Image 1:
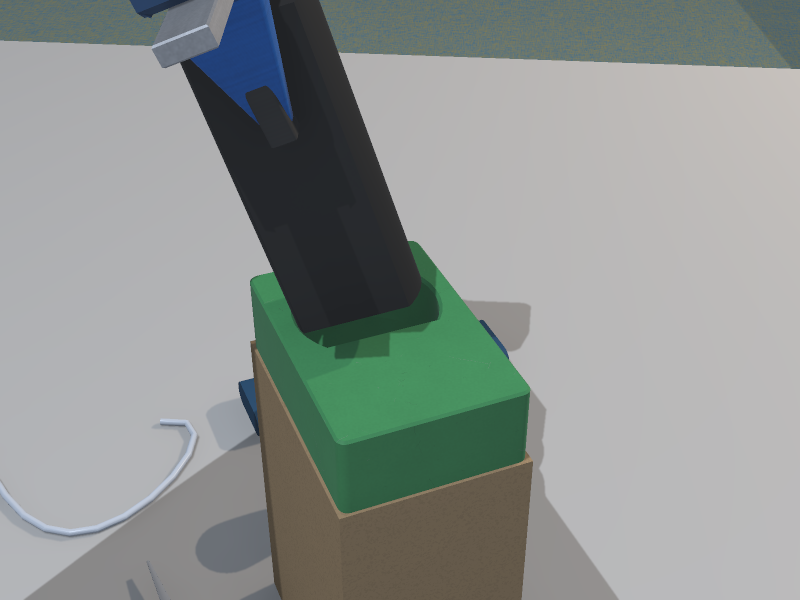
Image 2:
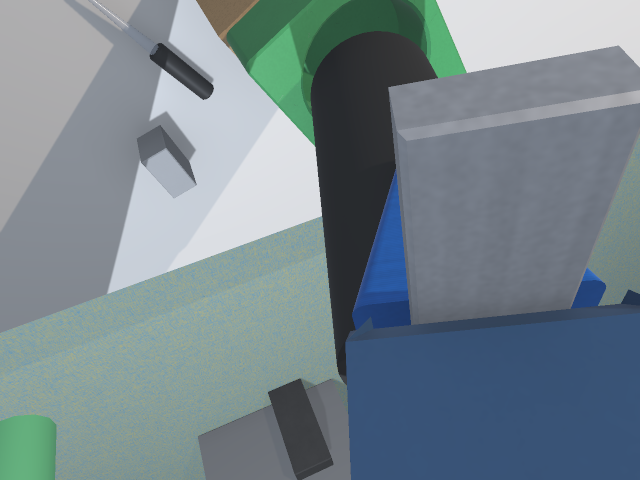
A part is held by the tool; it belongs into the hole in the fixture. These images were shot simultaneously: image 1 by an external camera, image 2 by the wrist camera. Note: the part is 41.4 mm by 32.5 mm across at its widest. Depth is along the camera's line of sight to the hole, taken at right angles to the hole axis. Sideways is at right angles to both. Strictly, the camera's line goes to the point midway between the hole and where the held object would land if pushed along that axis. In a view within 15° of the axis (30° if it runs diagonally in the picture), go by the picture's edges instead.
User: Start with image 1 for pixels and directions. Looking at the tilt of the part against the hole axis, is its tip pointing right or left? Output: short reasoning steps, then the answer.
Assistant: Tip at (358, 298)
50 mm back along its center line: (302, 161)
If it were straight, that would be at (353, 157)
The difference has a component of 52.0 px left
At about 3.47 px/mm, that's 52.0 / 3.47 = 15.0 mm
Its tail end leans asin(15.0 / 50) = 17° that way, so its tip points right
Answer: right

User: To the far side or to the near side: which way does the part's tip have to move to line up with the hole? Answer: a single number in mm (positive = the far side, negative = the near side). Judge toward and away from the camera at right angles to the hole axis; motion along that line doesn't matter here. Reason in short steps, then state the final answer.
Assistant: Image 1: tip at (358, 298), hole at (366, 306)
Image 2: tip at (371, 94), hole at (368, 71)
Let g be the gap along the axis, d the offset away from image 1's camera, and s the offset to the right in image 1
s ≈ -2.6 mm
In image 1 it looks 2.5 mm out along the axis: 0.81 g + 0.59 d = 2.5
In image 2 it looks 5.9 mm out along the axis: 0.58 g - 0.69 d + 0.43 s = 5.9
Solving: g = 6.5 mm, d = -4.7 mm
Answer: 4.7

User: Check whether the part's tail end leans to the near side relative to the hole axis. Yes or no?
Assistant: no

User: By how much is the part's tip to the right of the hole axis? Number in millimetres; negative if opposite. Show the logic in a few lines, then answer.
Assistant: Tip at (358, 298), hole at (366, 306)
Gap along the axis ≈ 6.5 mm
Pushed straight in, it lands at (358, 315)
Its miss has a component of 8.2 px left
Scale that way ≈ 3.16 px/mm
Offset = 8.2 / 3.16 = 2.6 mm
Answer: -2.6

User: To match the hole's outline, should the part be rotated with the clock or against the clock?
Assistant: against

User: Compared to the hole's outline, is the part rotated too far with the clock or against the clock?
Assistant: with
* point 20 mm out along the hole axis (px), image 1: (365, 254)
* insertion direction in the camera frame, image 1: [0.00, 0.81, 0.59]
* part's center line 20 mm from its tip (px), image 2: (381, 126)
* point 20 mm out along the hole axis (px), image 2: (396, 97)
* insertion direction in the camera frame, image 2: [-0.36, -0.65, 0.67]
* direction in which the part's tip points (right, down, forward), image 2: [-0.06, -0.71, 0.70]
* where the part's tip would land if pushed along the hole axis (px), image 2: (363, 86)
